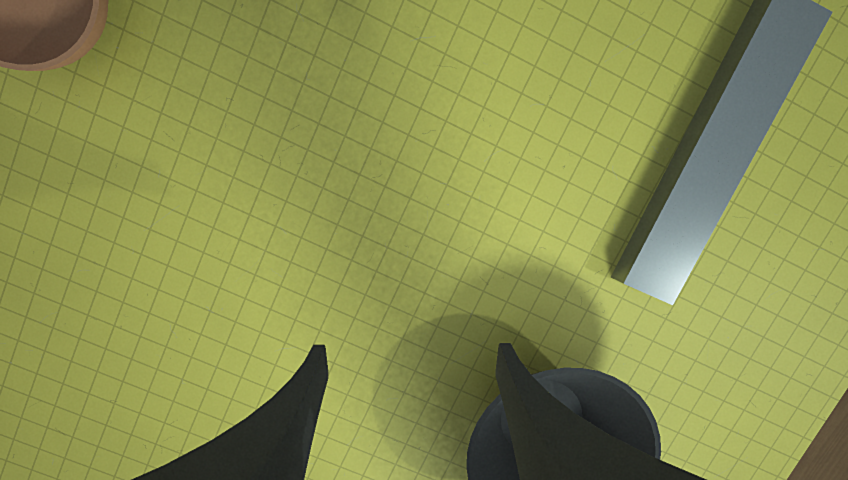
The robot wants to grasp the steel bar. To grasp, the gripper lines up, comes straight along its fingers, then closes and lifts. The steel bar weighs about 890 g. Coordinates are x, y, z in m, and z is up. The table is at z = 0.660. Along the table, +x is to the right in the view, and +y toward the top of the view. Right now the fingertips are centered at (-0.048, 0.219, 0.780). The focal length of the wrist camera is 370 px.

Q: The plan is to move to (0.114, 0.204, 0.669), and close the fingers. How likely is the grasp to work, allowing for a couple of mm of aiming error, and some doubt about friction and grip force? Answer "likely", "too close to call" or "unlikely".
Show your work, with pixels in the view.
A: Open fingertips: (610, 299) and (698, 299)
Their height above the table: 0.009 m
Way in: clear.
The fingers overlap it by 0.007 m from their tips.
They meet a corner or a slope.
That's too steep for friction to hold.
Answer: unlikely

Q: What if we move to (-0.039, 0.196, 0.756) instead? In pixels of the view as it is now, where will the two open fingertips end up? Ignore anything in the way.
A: (363, 385) and (504, 383)

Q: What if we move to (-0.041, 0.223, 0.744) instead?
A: (360, 315) and (494, 314)
